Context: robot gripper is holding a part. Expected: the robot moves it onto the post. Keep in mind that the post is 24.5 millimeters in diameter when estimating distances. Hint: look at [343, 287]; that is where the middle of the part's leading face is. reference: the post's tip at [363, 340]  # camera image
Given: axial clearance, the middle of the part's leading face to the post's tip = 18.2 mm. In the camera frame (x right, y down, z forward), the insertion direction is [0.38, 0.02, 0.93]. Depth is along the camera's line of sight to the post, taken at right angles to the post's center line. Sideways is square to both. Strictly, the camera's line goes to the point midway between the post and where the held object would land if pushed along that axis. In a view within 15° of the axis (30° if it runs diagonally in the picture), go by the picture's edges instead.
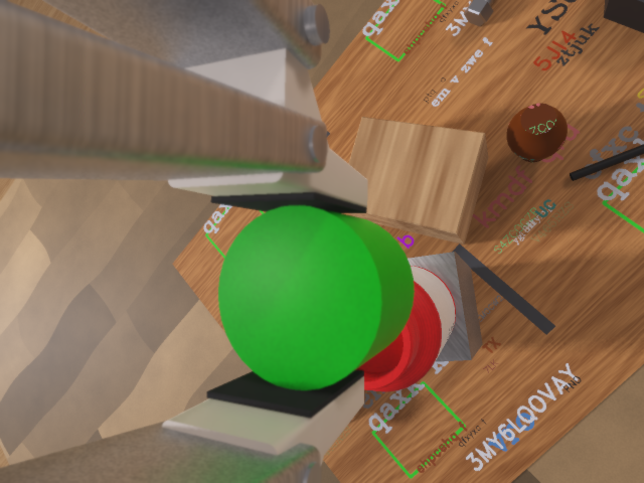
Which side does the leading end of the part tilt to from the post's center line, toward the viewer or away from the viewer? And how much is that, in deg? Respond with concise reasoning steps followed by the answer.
If it were straight, the part would be seen about 20° from end-on
It's seen about 22° from end-on
Its back end leans 22 - 20 = 2° away from the viewer, so its leading end points toward the viewer
So: 2° toward
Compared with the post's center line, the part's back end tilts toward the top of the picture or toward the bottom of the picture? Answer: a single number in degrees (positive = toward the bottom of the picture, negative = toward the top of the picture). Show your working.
Leading end at [343, 287]
20 mm back along its center line: [299, 295]
If it were straight, that would be at [303, 296]
The difference has a component of 2.4 px toward the top of the picture
At about 6.02 px/mm, that's 2.4 / 6.02 = 0.4 mm
Its back end leans asin(0.4 / 20) = 1° that way, so its leading end points toward the bottom of the picture
So: -1
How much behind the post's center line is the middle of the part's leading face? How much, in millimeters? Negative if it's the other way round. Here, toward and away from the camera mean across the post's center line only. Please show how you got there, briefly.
Leading end at [343, 287], post at [363, 340]
Gap along the axis ≈ 18.2 mm
Pushed straight on, it lands at [368, 281]
Its miss has a component of 29.2 px toward the viewer
Scale that way ≈ 3.83 px/mm
Offset = 29.2 / 3.83 = 7.6 mm
So: -7.6
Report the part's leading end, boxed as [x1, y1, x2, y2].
[281, 216, 414, 358]
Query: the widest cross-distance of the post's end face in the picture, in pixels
97
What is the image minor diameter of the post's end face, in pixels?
88
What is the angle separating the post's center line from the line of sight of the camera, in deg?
20
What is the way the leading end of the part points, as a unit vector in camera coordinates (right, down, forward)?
[0.41, 0.02, 0.91]
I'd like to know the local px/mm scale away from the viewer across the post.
3.8
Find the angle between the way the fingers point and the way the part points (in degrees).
0
